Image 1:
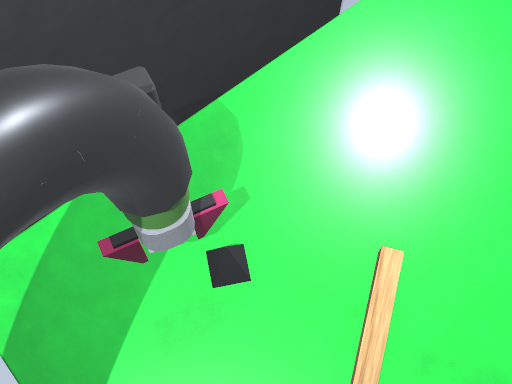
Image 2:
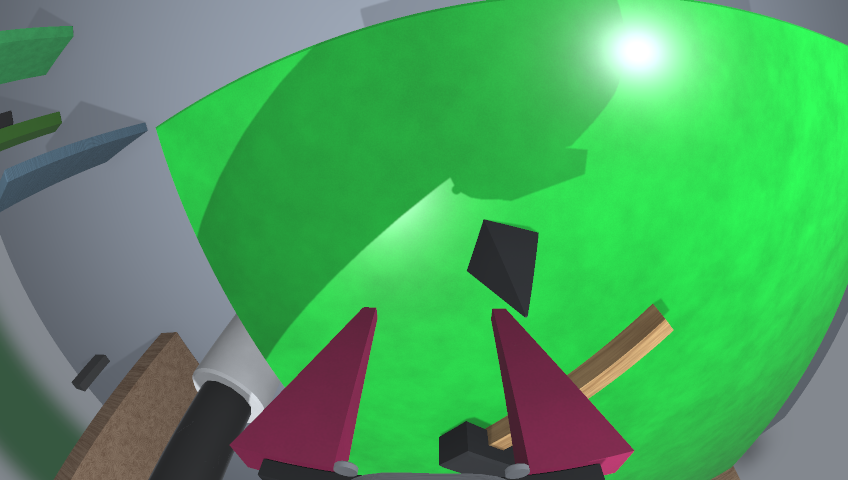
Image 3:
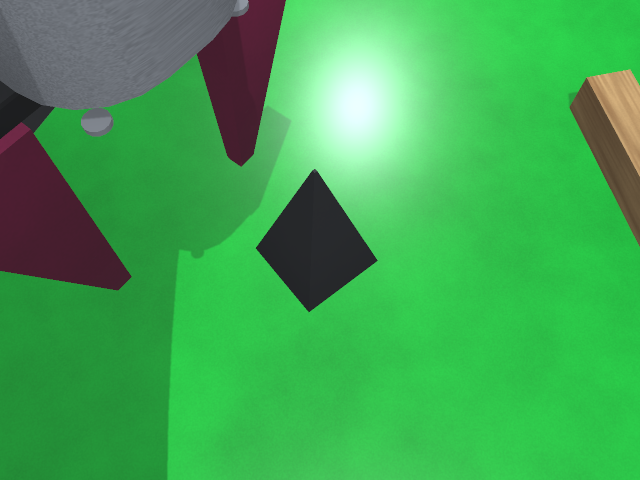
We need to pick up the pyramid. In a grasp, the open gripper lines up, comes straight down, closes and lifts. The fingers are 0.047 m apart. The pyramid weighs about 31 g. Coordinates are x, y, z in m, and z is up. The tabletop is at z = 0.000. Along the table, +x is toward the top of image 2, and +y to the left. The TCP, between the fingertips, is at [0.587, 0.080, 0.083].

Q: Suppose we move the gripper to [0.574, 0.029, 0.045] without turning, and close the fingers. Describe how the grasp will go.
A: It's held firmly, and lifts cleanly.

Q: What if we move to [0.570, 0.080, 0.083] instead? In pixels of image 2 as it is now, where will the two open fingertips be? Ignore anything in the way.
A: [380, 342] and [487, 343]

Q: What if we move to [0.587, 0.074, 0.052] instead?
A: [397, 273] and [492, 273]
